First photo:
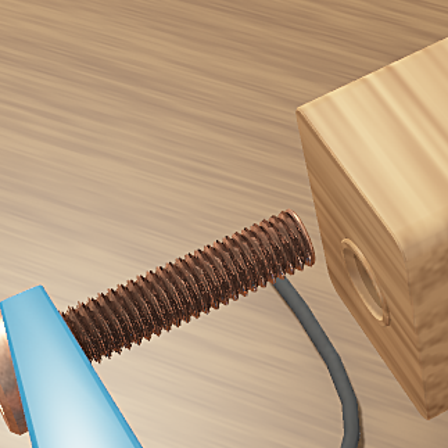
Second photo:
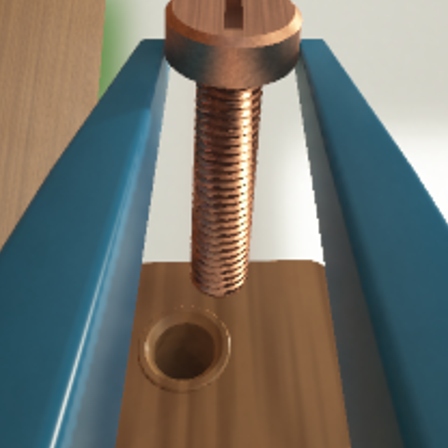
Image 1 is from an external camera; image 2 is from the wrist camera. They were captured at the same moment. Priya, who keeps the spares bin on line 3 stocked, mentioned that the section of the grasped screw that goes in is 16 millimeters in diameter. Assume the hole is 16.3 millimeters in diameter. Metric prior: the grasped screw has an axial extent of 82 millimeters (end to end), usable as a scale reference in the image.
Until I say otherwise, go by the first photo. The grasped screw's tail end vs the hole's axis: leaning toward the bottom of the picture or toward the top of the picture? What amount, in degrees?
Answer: 1.9 degrees up
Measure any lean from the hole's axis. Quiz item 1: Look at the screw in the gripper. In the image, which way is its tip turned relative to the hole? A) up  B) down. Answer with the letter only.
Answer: B
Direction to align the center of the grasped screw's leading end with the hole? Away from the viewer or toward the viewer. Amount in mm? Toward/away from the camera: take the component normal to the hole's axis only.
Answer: 1.7 mm toward
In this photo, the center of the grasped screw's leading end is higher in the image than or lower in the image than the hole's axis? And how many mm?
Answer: 17.4 mm higher
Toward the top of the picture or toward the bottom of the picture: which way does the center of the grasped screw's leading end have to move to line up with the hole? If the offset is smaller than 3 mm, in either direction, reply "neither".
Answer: down
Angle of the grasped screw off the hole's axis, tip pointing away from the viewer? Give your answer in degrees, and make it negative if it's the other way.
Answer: +2.3
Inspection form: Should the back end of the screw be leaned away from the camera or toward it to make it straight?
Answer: The back end should be leaned 2.3° away from the camera.
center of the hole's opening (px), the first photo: [363, 283]
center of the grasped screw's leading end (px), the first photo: [301, 236]
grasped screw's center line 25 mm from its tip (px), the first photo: [210, 277]
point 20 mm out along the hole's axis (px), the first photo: [291, 320]
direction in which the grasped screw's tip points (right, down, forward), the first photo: [0.87, -0.38, 0.32]
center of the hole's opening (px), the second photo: [184, 345]
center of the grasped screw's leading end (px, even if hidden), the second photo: [218, 275]
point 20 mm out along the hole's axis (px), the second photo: [181, 290]
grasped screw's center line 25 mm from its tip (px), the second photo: [222, 205]
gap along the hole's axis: 8.2 mm
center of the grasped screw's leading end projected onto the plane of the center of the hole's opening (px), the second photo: [218, 296]
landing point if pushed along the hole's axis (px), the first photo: [330, 222]
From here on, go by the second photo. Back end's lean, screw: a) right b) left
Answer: a
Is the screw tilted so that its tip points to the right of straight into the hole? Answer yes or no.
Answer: no
